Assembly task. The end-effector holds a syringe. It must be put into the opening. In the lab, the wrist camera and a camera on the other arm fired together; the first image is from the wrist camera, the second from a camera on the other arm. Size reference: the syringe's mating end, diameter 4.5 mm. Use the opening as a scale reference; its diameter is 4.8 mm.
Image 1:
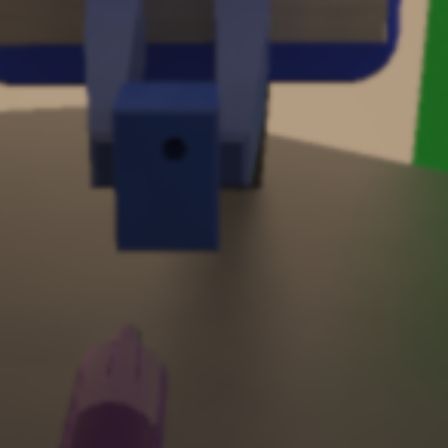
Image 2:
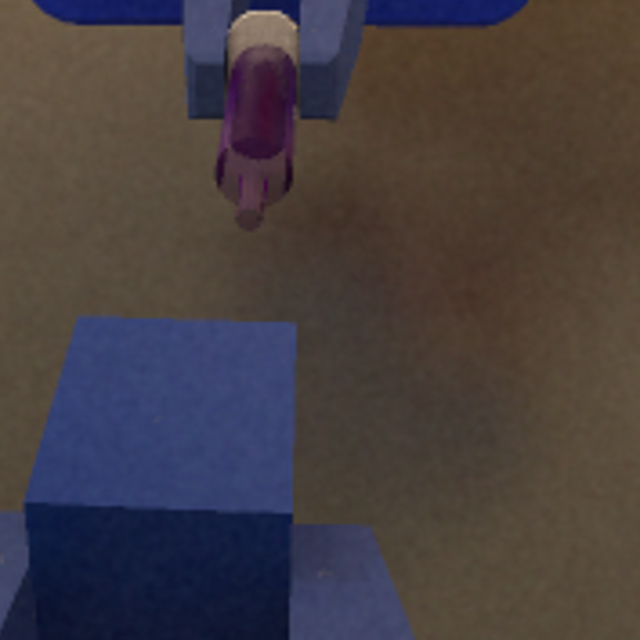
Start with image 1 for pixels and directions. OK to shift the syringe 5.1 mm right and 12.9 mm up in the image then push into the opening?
Yes. It's already straight, so go ahead.
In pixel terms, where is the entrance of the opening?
[174, 149]
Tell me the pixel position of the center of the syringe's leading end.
[129, 335]
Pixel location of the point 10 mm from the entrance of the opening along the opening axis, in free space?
[173, 161]
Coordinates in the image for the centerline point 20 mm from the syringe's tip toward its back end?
[120, 391]
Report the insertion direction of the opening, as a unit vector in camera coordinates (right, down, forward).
[-0.02, -0.26, 0.96]
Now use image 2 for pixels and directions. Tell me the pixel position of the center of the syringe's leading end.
[249, 219]
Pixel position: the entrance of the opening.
[171, 386]
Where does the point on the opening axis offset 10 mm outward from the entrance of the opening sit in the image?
[180, 335]
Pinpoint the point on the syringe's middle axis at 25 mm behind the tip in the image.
[256, 153]
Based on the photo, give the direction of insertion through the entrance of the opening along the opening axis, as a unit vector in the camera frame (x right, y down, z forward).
[0.01, 0.44, -0.90]
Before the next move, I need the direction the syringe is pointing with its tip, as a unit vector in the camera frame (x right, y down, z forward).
[0.01, 0.44, -0.90]
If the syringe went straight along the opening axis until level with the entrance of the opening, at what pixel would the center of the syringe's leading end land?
[223, 491]
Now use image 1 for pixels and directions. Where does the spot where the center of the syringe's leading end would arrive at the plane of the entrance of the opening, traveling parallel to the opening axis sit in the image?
[149, 212]
